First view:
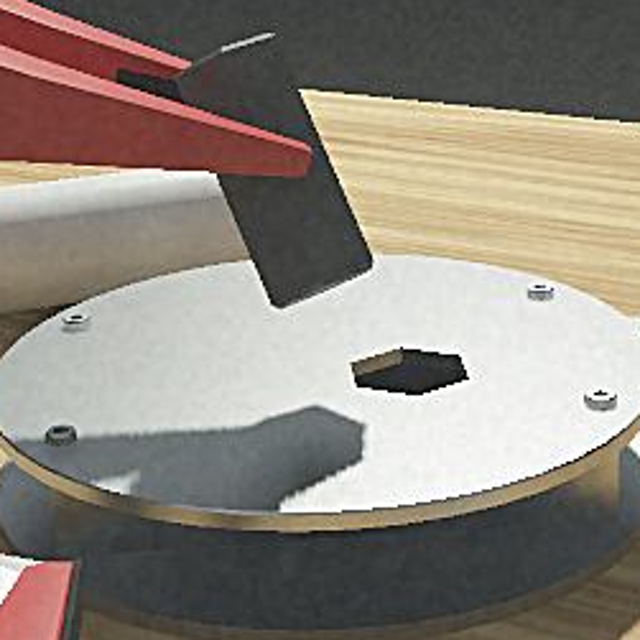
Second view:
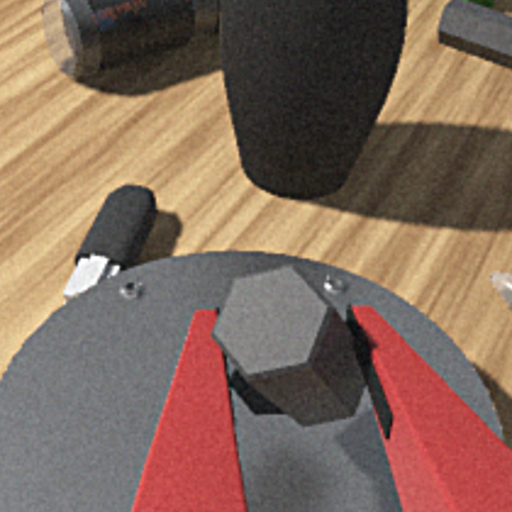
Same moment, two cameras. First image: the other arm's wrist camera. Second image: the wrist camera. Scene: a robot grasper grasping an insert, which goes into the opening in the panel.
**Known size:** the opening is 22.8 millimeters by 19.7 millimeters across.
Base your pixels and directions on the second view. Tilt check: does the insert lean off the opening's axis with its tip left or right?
right
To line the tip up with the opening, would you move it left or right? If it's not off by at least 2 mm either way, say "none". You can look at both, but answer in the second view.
left
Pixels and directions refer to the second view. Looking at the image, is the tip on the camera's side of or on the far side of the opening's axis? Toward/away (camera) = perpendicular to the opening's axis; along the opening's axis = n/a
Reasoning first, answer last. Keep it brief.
The second view: tip at (322, 380), opening at (274, 380)
The first view: tip at (325, 288), opening at (408, 370)
Let g be the gap along the axis, d the offset away from the second view's camera, and s the offset to the right in the second view
s ≈ 10.5 mm
In the second view it looks 1.5 mm out along the axis: 0.6 g + 0.8 d - 0.03 s = 1.5
In the first view it looks 14.1 mm out along the axis: 0.93 g - 0.07 d - 0.37 s = 14.1
Solving: g = 18.5 mm, d = -11.6 mm
=> camera's side
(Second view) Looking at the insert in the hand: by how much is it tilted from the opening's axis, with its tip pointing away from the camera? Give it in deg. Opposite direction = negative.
26
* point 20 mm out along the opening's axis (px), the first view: (404, 262)
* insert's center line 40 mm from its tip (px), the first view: (232, 75)
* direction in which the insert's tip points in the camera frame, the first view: [0.39, 0.90, -0.16]
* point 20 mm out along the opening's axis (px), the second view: (284, 326)
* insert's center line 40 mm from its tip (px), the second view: (275, 326)
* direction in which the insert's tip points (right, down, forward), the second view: [0.38, 0.52, 0.77]
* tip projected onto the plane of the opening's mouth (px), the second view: (310, 429)
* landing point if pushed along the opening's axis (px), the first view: (330, 391)
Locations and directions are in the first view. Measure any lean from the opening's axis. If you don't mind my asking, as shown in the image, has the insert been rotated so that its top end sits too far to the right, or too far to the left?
Its top end sits 21° too far to the left.
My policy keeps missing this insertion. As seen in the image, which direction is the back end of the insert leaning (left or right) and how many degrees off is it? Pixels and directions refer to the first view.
Left, 21 degrees
